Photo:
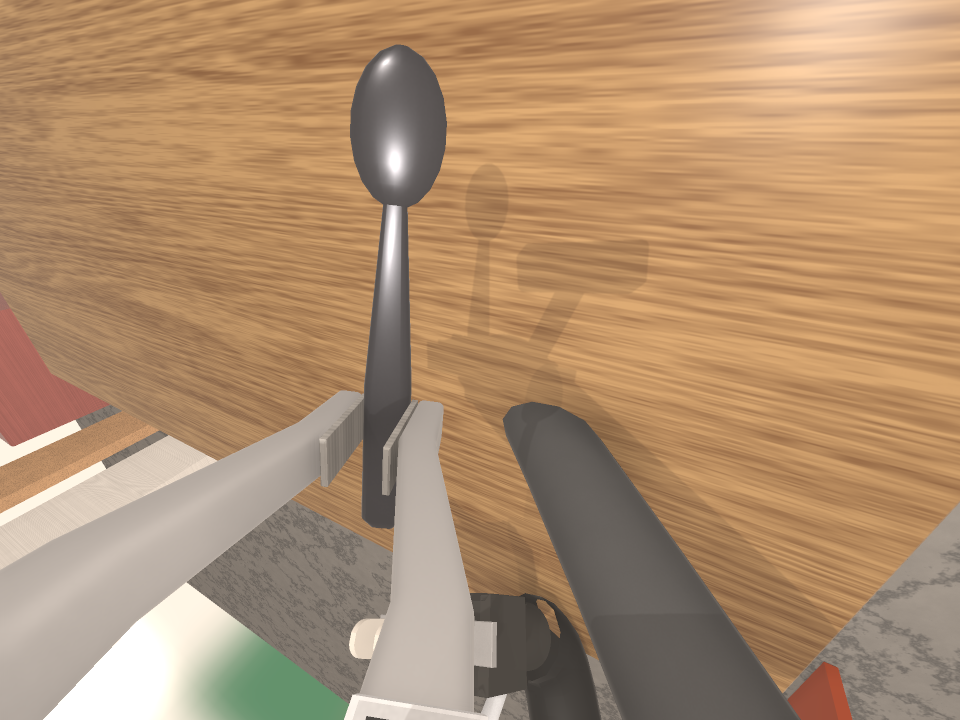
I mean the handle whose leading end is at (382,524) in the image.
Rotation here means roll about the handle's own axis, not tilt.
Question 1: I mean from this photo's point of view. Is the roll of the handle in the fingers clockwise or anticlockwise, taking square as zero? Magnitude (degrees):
anticlockwise, 5 deg
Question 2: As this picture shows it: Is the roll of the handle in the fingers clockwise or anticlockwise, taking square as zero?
anticlockwise
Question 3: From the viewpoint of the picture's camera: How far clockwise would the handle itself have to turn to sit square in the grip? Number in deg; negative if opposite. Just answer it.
5
